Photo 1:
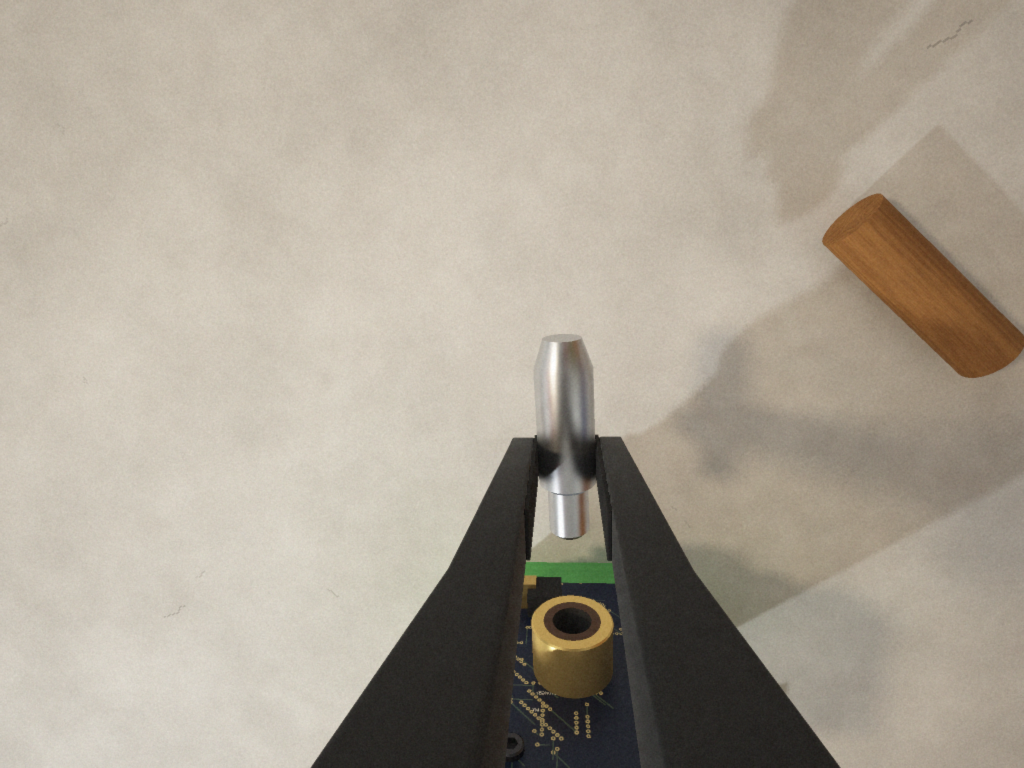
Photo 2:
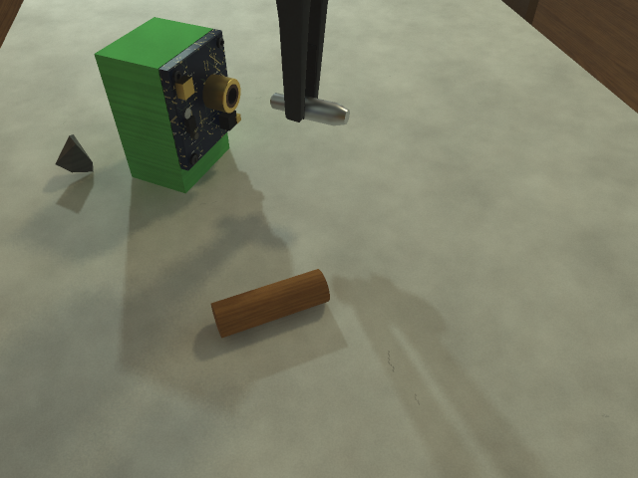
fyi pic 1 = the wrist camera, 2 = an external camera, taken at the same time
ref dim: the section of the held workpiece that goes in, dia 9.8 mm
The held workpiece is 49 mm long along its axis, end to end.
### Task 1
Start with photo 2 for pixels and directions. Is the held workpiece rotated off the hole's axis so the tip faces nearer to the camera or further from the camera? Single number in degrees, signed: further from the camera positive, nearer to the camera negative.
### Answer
-1
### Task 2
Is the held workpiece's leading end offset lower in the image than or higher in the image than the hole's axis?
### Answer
Higher
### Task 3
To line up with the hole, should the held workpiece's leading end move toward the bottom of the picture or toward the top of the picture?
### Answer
Down
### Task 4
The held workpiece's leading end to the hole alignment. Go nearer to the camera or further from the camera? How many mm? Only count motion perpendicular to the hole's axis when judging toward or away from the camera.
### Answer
2 mm further
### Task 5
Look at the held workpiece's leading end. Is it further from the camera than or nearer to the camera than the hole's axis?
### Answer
Nearer
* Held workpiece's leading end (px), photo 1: [569, 532]
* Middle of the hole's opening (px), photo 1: [572, 620]
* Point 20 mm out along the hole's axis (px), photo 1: [570, 555]
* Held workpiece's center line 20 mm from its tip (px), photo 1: [566, 457]
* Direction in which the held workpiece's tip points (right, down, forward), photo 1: [0.06, 0.96, 0.28]
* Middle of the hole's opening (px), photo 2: [232, 96]
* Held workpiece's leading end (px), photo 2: [272, 100]
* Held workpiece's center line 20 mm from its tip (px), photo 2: [302, 106]
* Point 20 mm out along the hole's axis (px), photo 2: [260, 102]
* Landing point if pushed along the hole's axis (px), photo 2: [231, 90]
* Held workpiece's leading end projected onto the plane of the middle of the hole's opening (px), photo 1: [571, 630]
